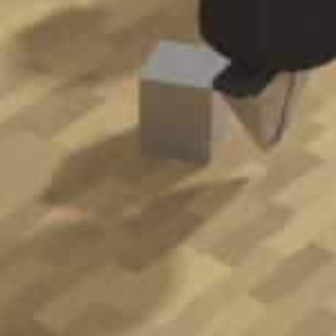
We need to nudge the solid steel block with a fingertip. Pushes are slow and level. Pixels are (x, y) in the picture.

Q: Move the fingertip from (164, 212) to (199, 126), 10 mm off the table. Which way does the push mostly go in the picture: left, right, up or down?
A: up

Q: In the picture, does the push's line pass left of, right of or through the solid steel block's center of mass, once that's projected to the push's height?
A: Right of it

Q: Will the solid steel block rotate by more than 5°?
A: Yes
